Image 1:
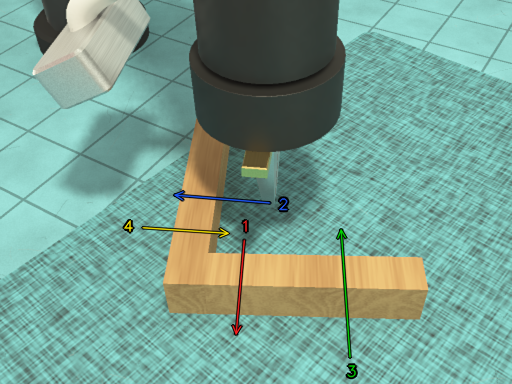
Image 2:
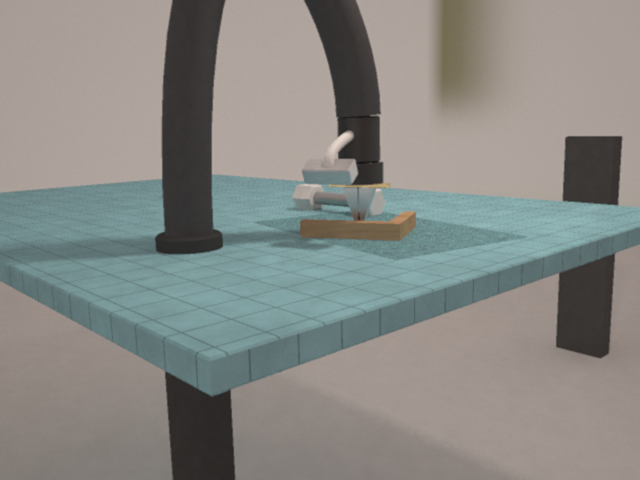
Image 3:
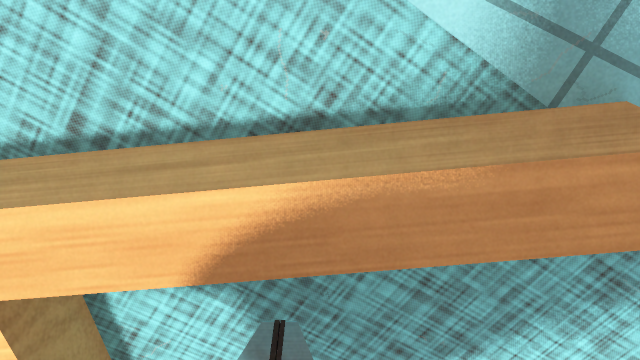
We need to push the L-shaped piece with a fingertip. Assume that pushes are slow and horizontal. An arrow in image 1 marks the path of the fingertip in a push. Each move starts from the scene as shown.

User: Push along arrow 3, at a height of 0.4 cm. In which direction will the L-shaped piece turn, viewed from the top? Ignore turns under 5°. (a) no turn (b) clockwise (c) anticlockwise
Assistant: c

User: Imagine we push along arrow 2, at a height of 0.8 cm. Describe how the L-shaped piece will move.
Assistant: It slides, and turns counterclockwise by about 10° (seen from above).

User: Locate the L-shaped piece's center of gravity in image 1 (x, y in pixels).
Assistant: (244, 227)
